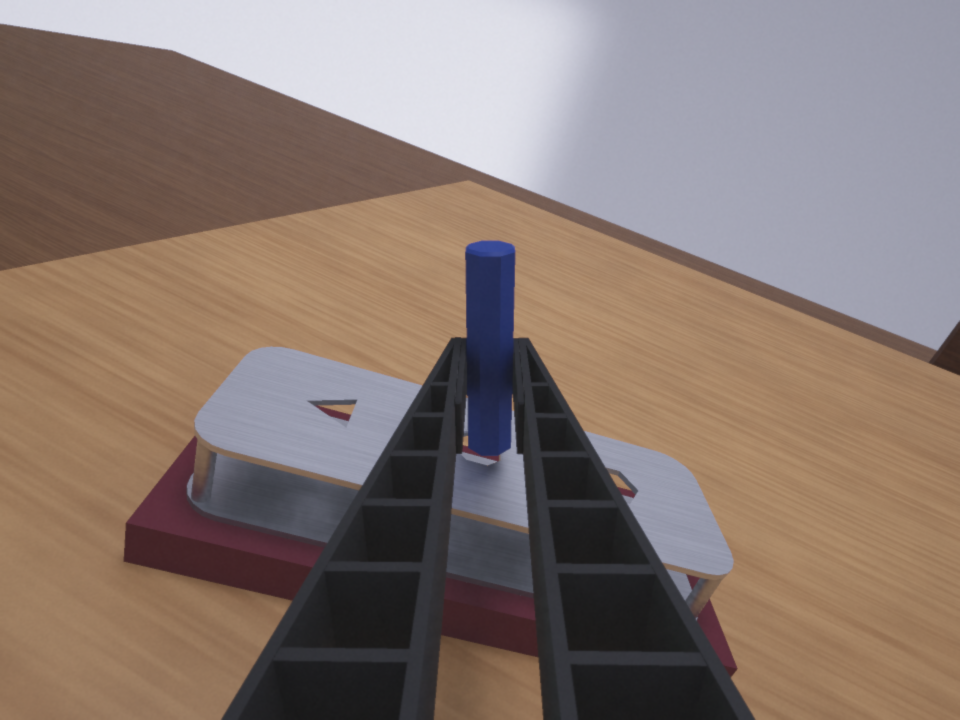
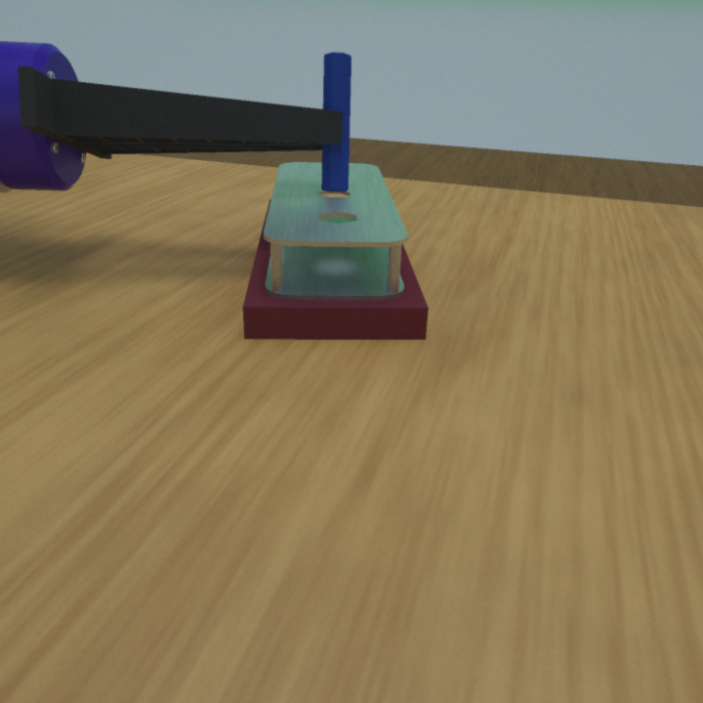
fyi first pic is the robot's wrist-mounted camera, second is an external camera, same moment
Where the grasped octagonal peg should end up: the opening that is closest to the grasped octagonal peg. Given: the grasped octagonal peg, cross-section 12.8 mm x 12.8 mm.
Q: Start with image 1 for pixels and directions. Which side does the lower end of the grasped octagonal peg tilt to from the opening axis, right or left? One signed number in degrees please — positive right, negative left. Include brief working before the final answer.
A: Lower end at (489, 445)
50 mm back along its center line: (490, 288)
If it were straight, that would be at (546, 297)
The difference has a component of 56.2 px left
At about 3.75 px/mm, that's 56.2 / 3.75 = 15.0 mm
Its rear end leans asin(15.0 / 50) = 17° that way, so its lower end points right
Final answer: 17
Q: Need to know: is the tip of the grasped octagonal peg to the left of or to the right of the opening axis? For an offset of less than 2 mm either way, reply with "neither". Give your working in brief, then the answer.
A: Lower end at (489, 445), opening at (477, 447)
Gap along the axis ≈ 1.9 mm
Pushed straight in, it lands at (487, 450)
Its miss has a component of 10.3 px right
Scale that way ≈ 3.3 px/mm
Offset = 10.3 / 3.3 = 3.1 mm
Final answer: Right
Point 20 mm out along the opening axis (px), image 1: (498, 392)
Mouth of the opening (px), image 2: (335, 193)
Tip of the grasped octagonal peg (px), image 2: (334, 190)
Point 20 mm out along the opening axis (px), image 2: (335, 150)
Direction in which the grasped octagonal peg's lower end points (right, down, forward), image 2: [-0.03, 0.99, 0.16]
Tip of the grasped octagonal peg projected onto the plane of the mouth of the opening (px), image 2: (334, 194)
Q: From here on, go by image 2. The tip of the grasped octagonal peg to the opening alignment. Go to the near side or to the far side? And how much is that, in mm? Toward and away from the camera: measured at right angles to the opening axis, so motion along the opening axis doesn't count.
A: Far side, 3.1 mm
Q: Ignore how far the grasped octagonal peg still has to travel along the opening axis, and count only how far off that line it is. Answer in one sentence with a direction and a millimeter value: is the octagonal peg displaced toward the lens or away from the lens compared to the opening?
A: It is displaced 3.1 mm toward the lens.
